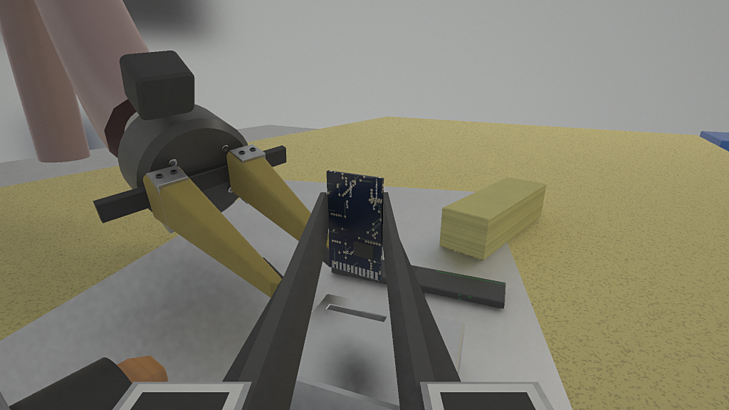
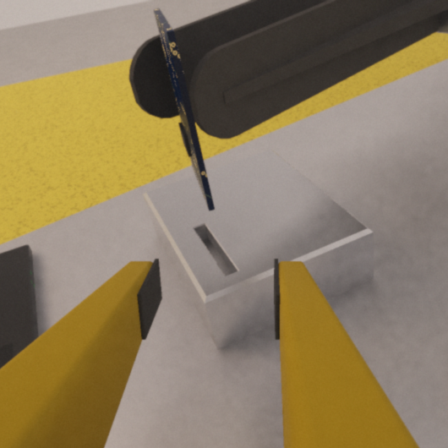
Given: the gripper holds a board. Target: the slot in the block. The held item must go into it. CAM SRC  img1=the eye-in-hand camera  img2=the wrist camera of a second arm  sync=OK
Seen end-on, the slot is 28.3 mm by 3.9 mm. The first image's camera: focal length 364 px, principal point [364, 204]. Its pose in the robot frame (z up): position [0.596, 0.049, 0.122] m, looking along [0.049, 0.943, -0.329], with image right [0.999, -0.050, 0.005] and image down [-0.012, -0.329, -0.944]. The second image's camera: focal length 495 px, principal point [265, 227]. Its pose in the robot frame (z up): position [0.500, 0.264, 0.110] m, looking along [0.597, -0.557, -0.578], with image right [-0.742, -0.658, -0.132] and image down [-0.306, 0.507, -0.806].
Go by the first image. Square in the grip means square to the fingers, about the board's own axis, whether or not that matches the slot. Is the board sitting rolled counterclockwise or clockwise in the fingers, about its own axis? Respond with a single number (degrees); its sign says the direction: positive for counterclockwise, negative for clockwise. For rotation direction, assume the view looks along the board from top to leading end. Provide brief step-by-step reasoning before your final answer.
Across its leading end, its midline runs from [330, 266] to [381, 280]
Square in the fingers, that would run from [325, 273] to [384, 273]
So it's rolled about 29° clockwise
Answer: -29

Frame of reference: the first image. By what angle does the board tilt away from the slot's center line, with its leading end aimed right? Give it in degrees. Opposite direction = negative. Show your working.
Leading end at [355, 273]
30 mm back along its center line: [354, 210]
If it were straight, that would be at [354, 210]
The difference has a component of 0.3 px left
At about 2.39 px/mm, that's 0.3 / 2.39 = 0.1 mm
Its top leans asin(0.1 / 30) = 0° that way
Answer: 0

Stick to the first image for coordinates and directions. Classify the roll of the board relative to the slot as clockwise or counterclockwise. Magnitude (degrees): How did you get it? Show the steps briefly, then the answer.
Across its leading end, its midline runs from [330, 266] to [381, 280]
Matched to the slot, that would run from [328, 268] to [383, 278]
So it's rolled about 9° clockwise
Answer: clockwise, 9 deg
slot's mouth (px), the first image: [355, 312]
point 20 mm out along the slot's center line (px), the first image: [355, 274]
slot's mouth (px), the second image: [214, 247]
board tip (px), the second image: [202, 187]
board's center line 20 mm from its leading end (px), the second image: [187, 121]
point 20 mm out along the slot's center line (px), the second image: [200, 192]
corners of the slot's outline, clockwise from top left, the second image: [193, 227], [204, 223], [238, 270], [225, 275]
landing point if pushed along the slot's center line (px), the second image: [217, 246]
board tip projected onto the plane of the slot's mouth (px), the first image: [355, 313]

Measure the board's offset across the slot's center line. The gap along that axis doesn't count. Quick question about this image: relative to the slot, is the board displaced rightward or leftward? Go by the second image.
It's displaced rightward.

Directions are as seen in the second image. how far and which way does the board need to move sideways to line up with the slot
0.9 mm left
